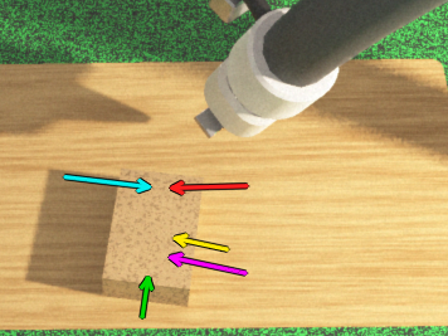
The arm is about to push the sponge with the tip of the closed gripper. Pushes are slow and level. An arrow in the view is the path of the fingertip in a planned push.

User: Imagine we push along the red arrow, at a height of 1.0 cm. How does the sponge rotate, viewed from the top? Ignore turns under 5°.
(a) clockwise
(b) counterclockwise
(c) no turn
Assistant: b
